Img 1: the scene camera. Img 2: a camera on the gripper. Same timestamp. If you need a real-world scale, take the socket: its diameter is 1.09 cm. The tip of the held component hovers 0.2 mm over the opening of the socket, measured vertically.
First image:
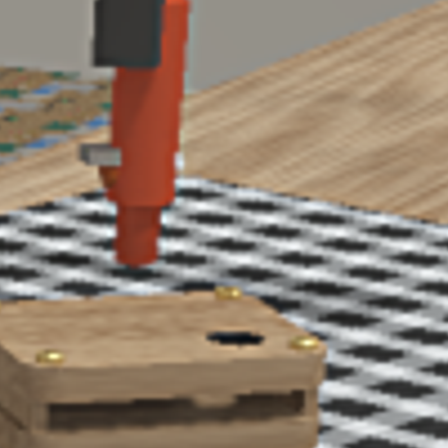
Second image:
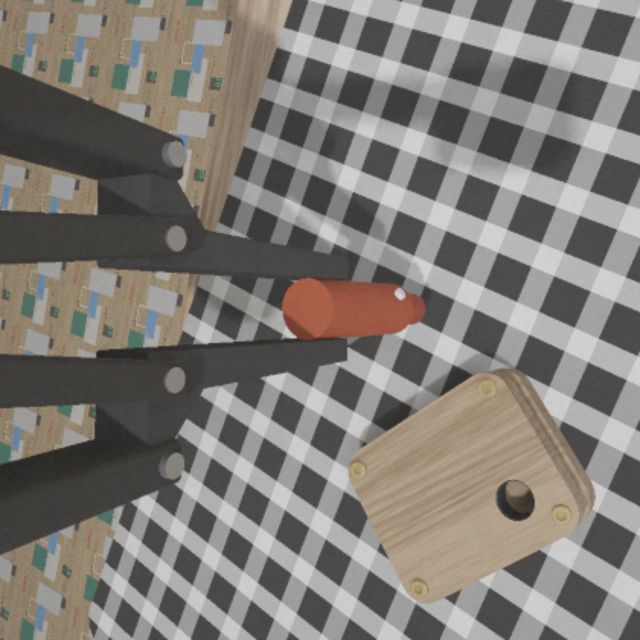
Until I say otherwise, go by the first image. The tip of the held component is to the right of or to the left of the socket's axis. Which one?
Left
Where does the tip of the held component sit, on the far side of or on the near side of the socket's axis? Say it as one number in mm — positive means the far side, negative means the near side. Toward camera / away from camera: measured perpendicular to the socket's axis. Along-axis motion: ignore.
61
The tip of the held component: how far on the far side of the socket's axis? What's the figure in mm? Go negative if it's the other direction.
61
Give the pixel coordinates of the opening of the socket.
[235, 338]
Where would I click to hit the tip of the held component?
[135, 260]
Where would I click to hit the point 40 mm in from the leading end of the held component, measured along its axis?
[148, 77]
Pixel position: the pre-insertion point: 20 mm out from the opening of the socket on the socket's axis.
[244, 240]
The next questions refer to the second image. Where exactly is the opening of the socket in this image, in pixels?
[515, 500]
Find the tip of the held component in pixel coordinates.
[412, 309]
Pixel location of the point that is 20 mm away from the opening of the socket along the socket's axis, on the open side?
[490, 518]
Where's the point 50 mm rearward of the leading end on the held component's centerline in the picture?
[322, 309]
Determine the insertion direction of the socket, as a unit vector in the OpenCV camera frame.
[0.47, 0.02, 0.88]
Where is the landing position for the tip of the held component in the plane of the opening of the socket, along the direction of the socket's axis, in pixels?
[412, 309]
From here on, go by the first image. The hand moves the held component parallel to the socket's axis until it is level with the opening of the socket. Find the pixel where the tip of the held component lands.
[135, 261]
